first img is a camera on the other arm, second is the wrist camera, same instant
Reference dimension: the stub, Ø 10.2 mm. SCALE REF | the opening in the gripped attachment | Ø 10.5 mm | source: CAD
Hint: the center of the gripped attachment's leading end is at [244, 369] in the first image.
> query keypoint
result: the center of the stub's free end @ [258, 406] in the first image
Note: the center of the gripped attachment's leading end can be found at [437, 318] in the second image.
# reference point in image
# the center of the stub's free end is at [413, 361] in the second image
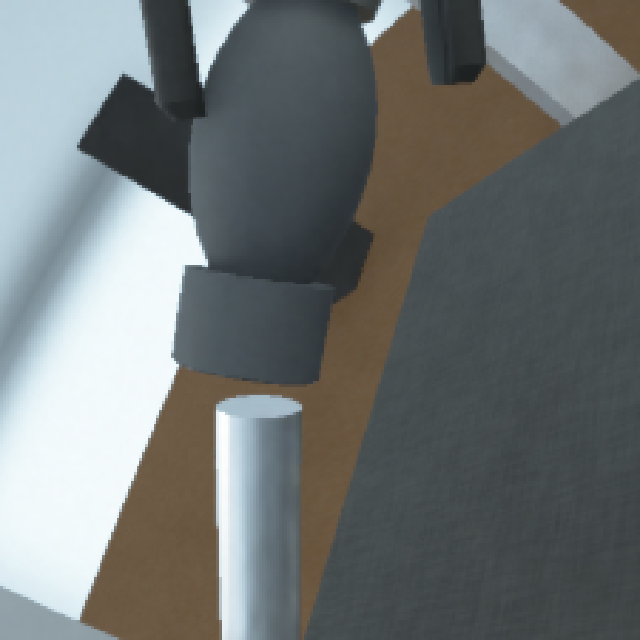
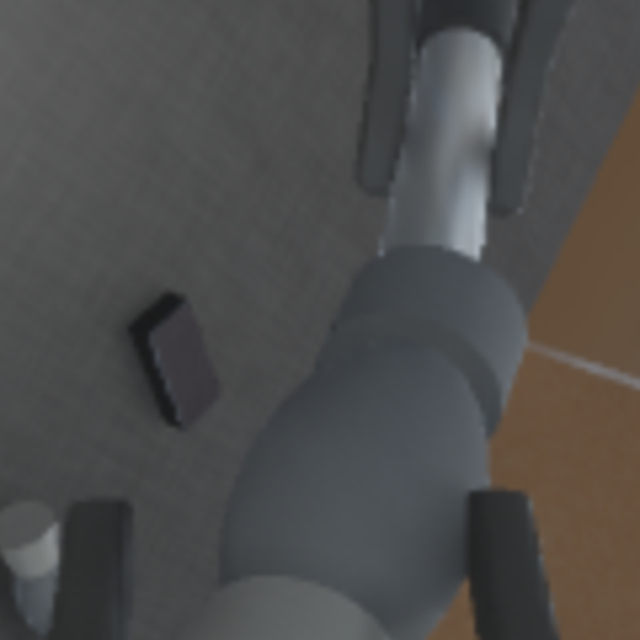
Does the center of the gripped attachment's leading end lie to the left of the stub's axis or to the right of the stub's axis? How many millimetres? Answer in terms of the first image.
1.6 mm left
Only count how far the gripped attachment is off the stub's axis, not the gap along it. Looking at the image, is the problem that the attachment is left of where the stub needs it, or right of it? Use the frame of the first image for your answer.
It's left of it.
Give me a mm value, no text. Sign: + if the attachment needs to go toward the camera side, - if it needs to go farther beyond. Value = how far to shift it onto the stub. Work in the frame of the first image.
-9.9
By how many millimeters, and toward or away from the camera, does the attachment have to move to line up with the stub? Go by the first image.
9.9 mm away from the camera.
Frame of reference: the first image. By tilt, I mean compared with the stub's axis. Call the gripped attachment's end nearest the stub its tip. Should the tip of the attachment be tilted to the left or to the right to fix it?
The tip should be tilted to the right.
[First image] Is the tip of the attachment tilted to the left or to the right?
The tip is tilted to the left.
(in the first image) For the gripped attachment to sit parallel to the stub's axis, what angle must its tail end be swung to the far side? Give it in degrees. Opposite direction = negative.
-5
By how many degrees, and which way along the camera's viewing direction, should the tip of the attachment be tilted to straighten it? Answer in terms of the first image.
5° away from the camera
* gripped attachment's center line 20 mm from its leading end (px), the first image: [275, 184]
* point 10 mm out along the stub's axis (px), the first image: [258, 324]
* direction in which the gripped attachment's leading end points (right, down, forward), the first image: [-0.17, 0.95, 0.27]
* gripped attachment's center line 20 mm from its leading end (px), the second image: [374, 469]
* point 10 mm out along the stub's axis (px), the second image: [403, 426]
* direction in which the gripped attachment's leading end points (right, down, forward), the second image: [0.25, -0.55, 0.80]
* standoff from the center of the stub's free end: 7.0 mm
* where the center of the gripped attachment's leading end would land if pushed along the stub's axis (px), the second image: [443, 275]
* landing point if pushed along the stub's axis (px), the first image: [245, 431]
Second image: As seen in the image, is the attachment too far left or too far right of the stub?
Too far right
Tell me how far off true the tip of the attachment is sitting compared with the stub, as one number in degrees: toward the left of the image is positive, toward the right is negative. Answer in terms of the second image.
-9°
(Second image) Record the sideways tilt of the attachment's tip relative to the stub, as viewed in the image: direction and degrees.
Right, 9°
